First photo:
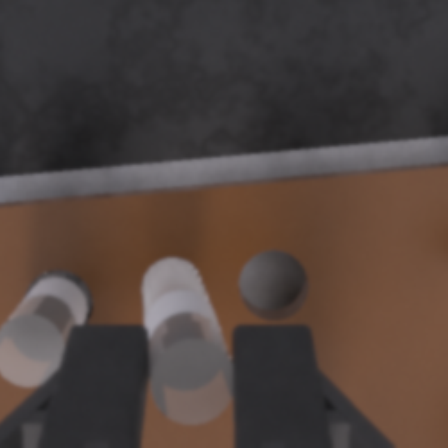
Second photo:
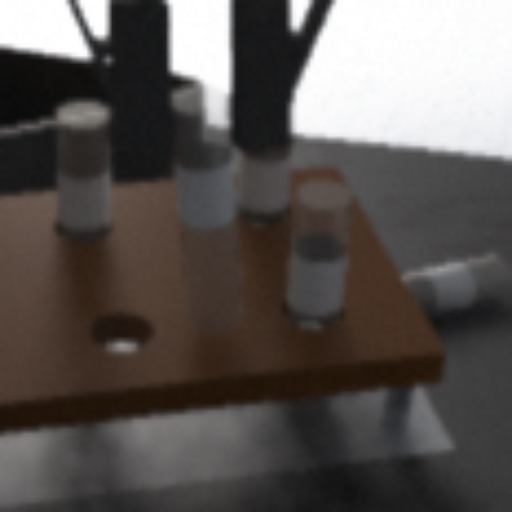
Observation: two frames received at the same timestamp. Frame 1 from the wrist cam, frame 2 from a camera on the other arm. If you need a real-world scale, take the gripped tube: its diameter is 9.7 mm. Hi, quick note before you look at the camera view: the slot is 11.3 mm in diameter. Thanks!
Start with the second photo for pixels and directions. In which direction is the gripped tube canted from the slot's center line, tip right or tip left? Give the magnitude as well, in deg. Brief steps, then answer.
Tip at [215, 319]
30 mm back along its center line: [204, 169]
If it were straight, that would be at [222, 169]
The difference has a component of 18.3 px left
At about 6.06 px/mm, that's 18.3 / 6.06 = 3.0 mm
Its tail end leans asin(3.0 / 30) = 6° that way, so its tip points right
=> 6° right

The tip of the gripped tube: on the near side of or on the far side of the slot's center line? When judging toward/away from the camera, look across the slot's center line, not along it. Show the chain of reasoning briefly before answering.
The second photo: tip at [215, 319], slot at [121, 331]
The first photo: tip at [172, 287], slot at [273, 285]
Let g be the gap along the axis, d the offset away from the second photo's camera, and s the offset to the right in the second photo
s ≈ 16.1 mm
In the second photo it looks 2.3 mm out along the axis: 0.82 g + 0.57 d - 0.02 s = 2.3
In the first photo it looks -4.0 mm out along the axis: 0.23 g + 0.89 d - 0.4 s = -4.0
Solving: g = 1.6 mm, d = 2.3 mm
=> Far side

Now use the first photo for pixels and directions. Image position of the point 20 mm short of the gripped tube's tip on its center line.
[180, 322]

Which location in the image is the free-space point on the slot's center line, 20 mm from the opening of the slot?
[283, 319]

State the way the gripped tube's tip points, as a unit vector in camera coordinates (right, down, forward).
[-0.10, 0.04, 0.99]

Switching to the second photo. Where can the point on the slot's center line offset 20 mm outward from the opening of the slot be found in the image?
[123, 232]

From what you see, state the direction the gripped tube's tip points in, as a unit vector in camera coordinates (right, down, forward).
[0.08, 0.74, 0.66]

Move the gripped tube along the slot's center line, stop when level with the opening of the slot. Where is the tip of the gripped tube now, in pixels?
[214, 326]

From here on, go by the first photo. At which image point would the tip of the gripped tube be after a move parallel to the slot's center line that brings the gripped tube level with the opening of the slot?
[172, 284]

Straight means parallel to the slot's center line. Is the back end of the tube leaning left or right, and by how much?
Right, 6°

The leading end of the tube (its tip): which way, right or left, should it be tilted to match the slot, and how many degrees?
Right, 6°
